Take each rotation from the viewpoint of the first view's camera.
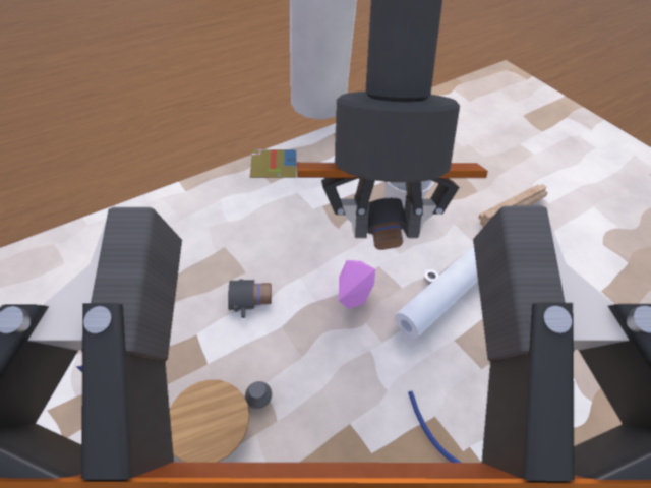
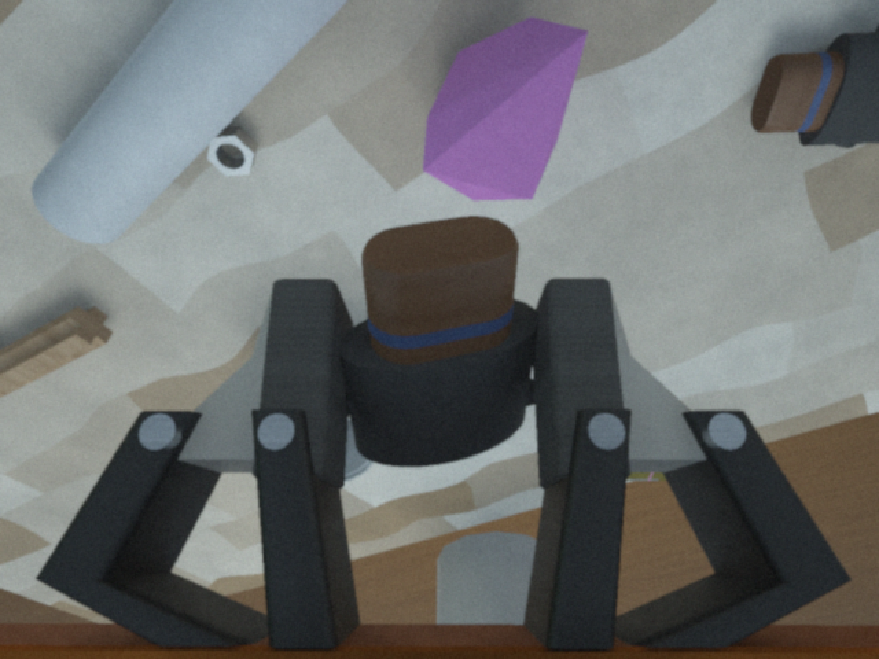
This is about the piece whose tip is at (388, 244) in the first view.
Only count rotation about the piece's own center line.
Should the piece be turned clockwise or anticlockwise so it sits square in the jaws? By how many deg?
16° clockwise
